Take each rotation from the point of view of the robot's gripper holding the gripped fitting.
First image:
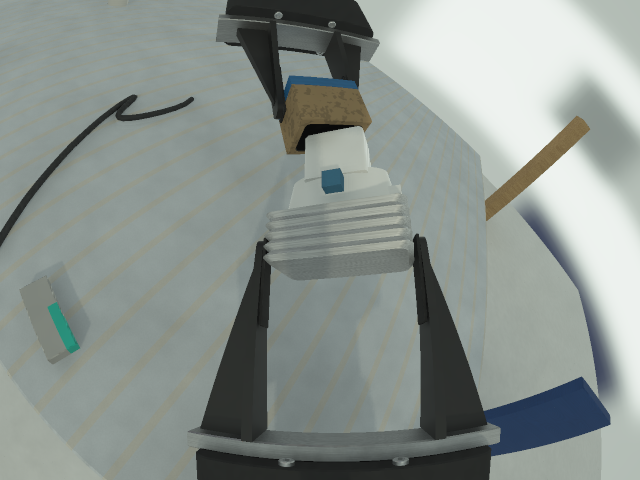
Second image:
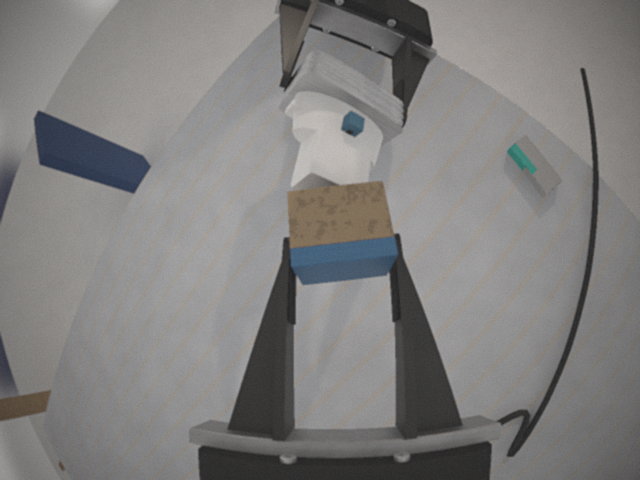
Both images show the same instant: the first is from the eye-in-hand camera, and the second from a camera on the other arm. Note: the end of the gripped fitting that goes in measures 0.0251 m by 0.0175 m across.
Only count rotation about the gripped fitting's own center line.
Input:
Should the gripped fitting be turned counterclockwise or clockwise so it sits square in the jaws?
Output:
Clockwise
